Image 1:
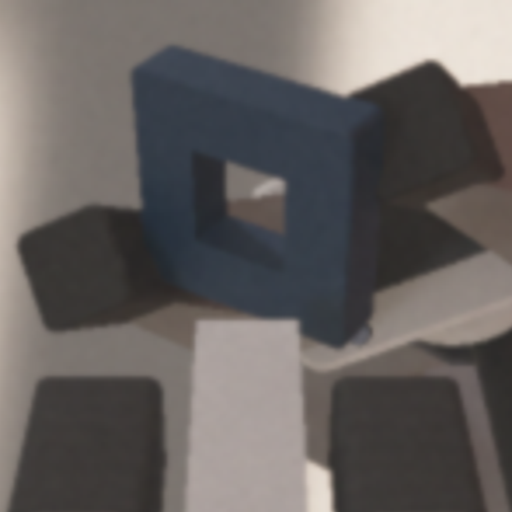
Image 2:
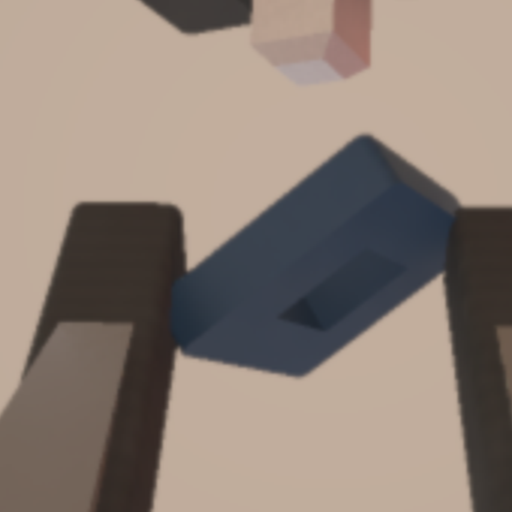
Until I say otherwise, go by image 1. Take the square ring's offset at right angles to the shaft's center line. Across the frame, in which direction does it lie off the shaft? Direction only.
left
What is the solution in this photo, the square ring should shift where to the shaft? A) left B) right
B
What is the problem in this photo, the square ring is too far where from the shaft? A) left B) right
A
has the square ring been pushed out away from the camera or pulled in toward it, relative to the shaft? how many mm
pulled in toward the camera, 5.1 mm
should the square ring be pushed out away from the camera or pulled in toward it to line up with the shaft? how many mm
pushed out away from the camera, 5.1 mm
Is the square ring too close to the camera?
Yes.
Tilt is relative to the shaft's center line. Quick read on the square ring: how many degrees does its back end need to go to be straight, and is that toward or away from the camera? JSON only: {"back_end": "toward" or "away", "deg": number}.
{"back_end": "away", "deg": 4.2}
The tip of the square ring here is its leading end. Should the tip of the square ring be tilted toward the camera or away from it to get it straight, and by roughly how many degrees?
Toward the camera, 4.2°
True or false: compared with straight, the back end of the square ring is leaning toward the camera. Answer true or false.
true
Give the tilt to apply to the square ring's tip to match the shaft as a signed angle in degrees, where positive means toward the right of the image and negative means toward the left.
+33.8°
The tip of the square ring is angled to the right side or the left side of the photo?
It is angled to the left side.
